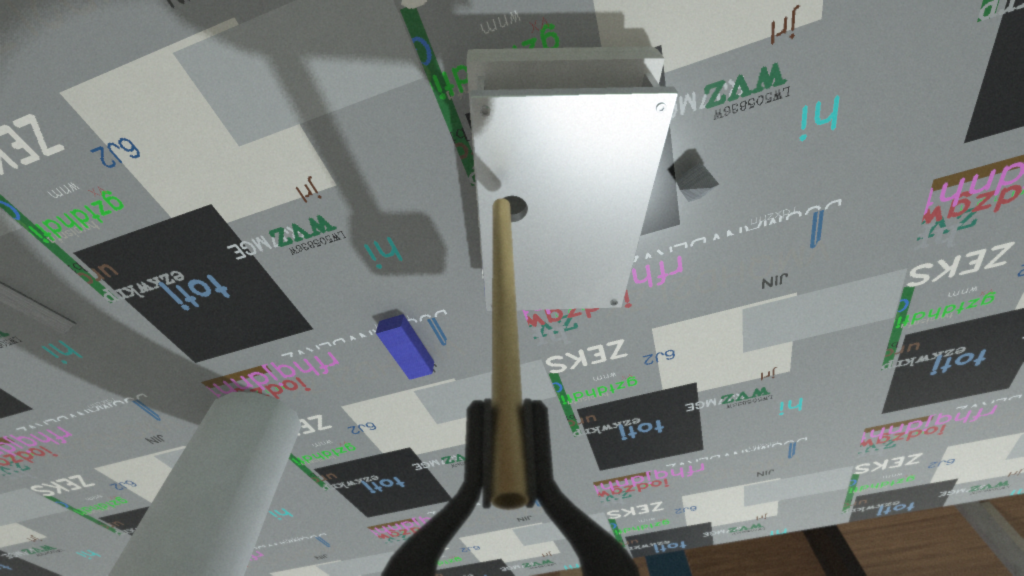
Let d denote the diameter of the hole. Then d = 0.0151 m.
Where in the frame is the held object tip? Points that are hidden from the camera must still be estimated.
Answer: (501, 206)

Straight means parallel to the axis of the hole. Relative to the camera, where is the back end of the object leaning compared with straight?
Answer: Toward the camera

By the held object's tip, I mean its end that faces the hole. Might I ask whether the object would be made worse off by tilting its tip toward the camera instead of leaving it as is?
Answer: No

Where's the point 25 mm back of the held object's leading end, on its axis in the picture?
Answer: (502, 236)

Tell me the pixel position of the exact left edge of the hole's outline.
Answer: (495, 210)

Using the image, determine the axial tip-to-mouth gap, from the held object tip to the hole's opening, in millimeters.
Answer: 12.1

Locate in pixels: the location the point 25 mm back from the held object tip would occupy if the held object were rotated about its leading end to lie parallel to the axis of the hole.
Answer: (502, 243)

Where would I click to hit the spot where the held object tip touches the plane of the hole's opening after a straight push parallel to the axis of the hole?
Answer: (500, 190)

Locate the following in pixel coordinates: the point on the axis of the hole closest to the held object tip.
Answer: (512, 225)

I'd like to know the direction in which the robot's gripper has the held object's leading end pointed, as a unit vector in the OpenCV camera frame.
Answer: [-0.03, -0.62, 0.79]

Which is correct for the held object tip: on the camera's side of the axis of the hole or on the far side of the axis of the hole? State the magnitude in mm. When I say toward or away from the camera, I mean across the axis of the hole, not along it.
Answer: 10.6 mm to the camera's side

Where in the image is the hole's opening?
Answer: (511, 209)

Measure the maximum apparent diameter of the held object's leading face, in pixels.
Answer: 18

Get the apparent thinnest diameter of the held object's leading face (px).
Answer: 16
